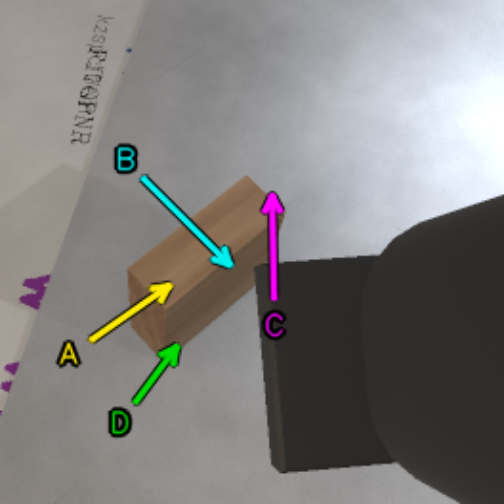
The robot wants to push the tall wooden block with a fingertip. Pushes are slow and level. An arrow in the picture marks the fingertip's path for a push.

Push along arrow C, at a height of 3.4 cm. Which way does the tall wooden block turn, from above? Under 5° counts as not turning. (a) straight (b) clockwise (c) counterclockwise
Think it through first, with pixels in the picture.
The push goes from [274, 298] to [272, 195].
In the picture, it goes mostly up.
The center of mass is at [202, 273].
The push's line passes right of the center of mass.
Pushing up, right of the center of mass, turns it counterclockwise.
Answer: c
